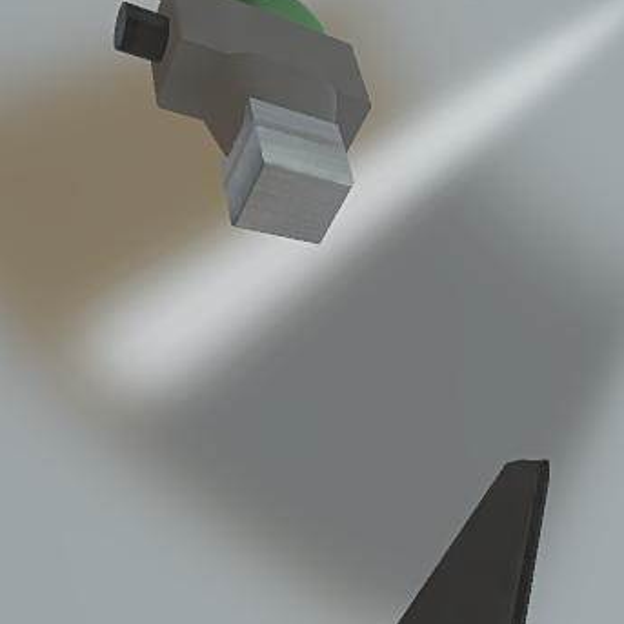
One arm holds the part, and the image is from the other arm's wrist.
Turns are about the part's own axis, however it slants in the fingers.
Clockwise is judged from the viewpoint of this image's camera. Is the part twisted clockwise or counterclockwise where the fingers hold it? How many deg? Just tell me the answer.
clockwise, 14°

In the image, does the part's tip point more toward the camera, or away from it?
toward

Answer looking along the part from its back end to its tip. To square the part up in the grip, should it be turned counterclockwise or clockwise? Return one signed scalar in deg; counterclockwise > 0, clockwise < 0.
-14
